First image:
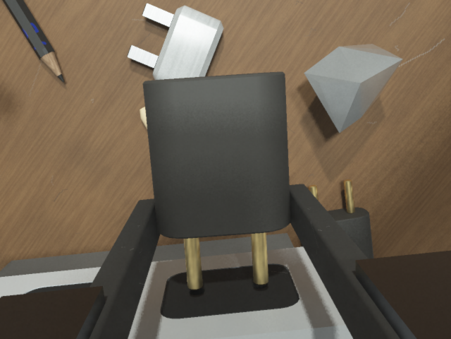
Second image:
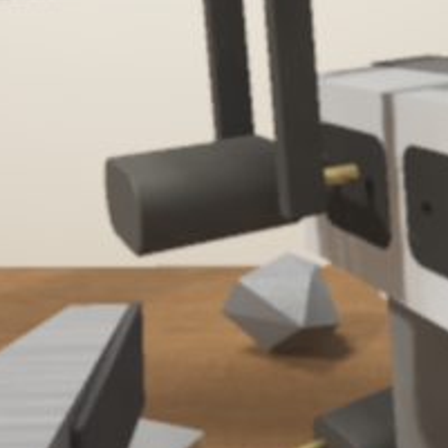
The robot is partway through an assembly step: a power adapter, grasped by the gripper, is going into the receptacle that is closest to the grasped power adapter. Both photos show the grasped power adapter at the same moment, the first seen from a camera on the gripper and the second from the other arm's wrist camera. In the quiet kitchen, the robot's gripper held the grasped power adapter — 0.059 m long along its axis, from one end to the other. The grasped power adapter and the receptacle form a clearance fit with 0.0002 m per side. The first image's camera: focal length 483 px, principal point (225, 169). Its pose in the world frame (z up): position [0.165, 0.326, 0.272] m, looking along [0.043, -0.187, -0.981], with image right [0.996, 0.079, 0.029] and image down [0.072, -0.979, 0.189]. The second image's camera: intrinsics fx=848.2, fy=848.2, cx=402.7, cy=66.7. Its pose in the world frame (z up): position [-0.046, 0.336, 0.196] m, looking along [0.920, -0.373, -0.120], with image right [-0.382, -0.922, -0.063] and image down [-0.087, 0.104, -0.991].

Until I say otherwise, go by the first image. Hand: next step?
Shift the power adapter 0.0054 m farther from the camera. Then slide it straight in.
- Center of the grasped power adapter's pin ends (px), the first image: (228, 285)
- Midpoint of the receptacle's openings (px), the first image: (228, 288)
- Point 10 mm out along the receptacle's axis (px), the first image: (225, 256)
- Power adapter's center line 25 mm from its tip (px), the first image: (222, 201)
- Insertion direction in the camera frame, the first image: [0.09, 0.98, 0.19]
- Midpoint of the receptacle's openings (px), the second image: (352, 182)
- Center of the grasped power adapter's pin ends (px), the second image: (339, 166)
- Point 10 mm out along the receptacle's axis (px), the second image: (320, 189)
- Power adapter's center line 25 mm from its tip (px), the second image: (254, 181)
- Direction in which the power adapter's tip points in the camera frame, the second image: [0.86, -0.10, 0.50]
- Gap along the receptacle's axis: 0.0035 m
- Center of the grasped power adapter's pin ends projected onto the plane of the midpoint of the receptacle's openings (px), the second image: (350, 163)
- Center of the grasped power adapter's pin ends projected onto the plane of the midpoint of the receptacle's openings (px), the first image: (229, 296)
